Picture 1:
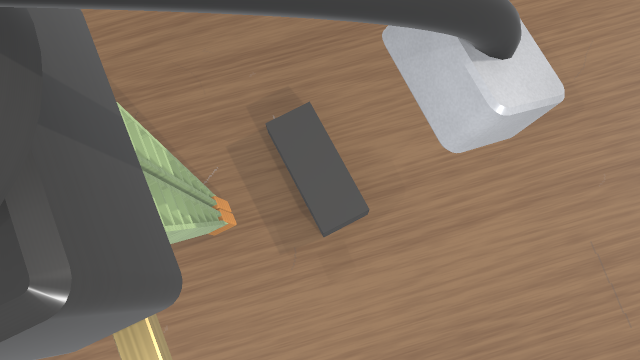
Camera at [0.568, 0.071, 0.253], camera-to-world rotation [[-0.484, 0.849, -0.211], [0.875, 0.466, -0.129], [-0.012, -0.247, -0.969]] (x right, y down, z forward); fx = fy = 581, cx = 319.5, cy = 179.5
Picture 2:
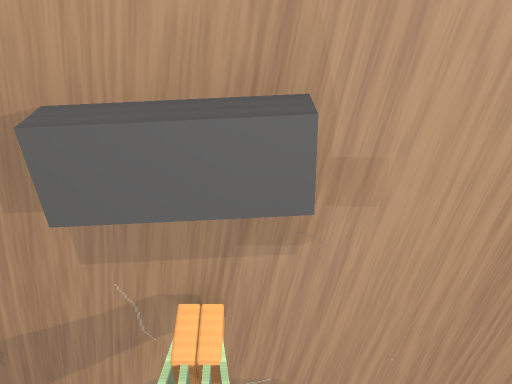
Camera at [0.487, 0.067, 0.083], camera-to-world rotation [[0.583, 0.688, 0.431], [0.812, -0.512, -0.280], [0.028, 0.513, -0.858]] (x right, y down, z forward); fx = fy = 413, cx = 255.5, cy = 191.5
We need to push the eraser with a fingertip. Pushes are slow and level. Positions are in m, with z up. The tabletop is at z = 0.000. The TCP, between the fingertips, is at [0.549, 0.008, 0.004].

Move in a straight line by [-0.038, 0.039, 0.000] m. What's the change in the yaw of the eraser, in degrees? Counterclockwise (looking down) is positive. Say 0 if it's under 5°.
38
